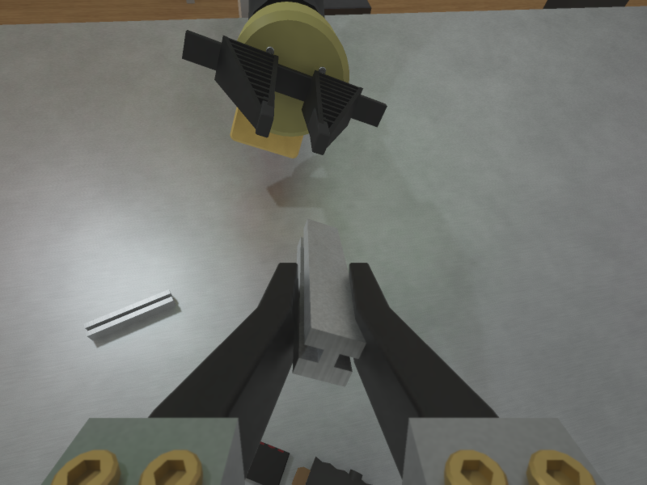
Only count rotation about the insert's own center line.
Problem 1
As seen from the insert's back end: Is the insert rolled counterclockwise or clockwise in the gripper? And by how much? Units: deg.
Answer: 20° clockwise
